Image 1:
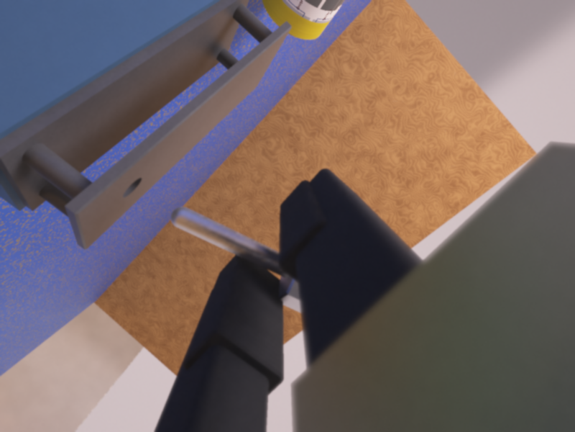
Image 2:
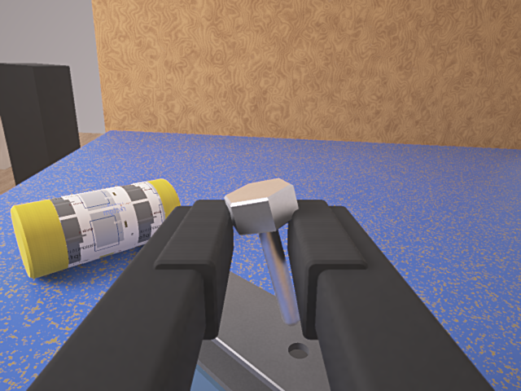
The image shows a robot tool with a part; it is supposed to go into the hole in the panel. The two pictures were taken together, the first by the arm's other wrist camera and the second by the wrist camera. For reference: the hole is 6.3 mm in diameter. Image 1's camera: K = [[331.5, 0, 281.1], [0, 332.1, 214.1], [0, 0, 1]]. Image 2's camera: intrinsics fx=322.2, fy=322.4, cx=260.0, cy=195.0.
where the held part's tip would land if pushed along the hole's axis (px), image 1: [133, 182]
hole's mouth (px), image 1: [132, 187]
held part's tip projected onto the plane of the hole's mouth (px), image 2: [291, 355]
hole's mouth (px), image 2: [298, 350]
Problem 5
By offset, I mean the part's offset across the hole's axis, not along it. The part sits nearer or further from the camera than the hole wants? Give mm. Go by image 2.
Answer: Nearer, 2.3 mm.
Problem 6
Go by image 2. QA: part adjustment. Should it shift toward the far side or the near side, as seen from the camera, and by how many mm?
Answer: Far side, 2.3 mm
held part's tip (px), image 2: [293, 323]
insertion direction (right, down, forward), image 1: [-0.75, -0.64, -0.15]
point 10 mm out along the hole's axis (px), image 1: [165, 214]
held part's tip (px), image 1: [172, 212]
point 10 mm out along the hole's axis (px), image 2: [299, 322]
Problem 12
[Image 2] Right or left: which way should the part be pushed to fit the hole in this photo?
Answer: It should be pushed to the right.
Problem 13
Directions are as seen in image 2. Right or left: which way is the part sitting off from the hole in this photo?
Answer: left
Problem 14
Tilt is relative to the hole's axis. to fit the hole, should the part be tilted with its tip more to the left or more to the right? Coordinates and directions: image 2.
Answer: left
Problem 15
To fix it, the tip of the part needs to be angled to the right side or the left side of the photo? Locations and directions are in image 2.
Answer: It needs to be angled to the left side.
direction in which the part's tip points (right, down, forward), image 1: [-0.89, -0.44, -0.11]
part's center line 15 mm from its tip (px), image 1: [229, 239]
